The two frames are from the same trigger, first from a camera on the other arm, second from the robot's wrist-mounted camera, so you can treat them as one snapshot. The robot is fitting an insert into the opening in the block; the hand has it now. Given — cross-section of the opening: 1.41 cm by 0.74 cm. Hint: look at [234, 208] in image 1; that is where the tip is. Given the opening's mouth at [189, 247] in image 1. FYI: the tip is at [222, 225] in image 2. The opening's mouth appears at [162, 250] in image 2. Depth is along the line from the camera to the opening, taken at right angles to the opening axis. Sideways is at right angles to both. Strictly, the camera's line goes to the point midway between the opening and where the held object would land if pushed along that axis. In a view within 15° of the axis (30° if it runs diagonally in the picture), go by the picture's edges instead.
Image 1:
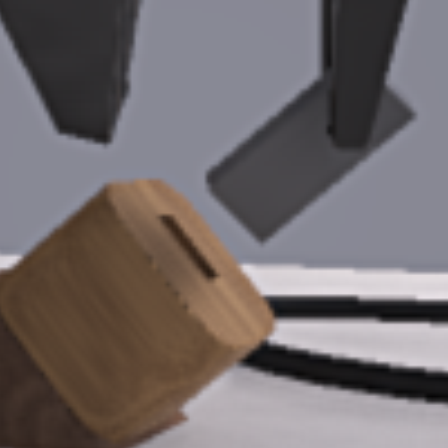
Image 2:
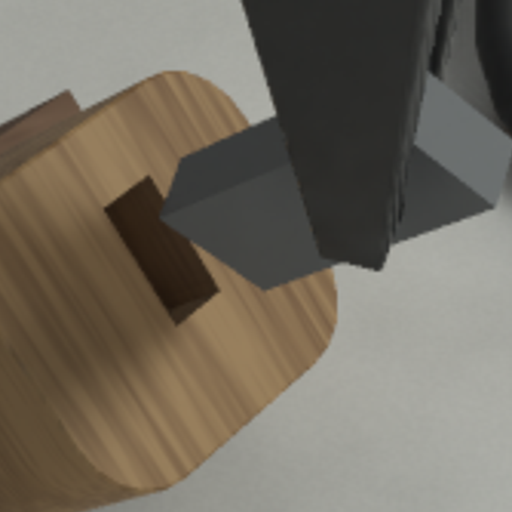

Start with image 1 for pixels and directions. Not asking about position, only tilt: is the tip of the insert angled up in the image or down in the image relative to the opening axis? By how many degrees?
0°
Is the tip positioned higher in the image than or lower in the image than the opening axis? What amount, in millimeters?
0 mm
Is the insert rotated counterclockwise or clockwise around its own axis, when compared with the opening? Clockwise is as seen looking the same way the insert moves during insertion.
counterclockwise
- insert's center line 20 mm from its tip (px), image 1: [323, 134]
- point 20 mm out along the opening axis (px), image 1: [276, 173]
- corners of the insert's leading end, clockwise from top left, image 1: [206, 173], [259, 226], [262, 244], [207, 190]
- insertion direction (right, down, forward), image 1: [-0.74, 0.63, 0.25]
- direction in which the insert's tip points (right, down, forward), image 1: [-0.74, 0.63, 0.25]
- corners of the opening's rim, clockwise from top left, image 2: [102, 208], [149, 174], [220, 290], [176, 326]
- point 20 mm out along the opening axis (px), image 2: [282, 202]
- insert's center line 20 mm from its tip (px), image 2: [351, 173]
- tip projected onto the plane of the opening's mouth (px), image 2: [162, 249]
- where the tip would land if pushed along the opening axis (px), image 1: [188, 246]
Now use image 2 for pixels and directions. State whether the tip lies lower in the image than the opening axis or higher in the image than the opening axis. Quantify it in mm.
0 mm
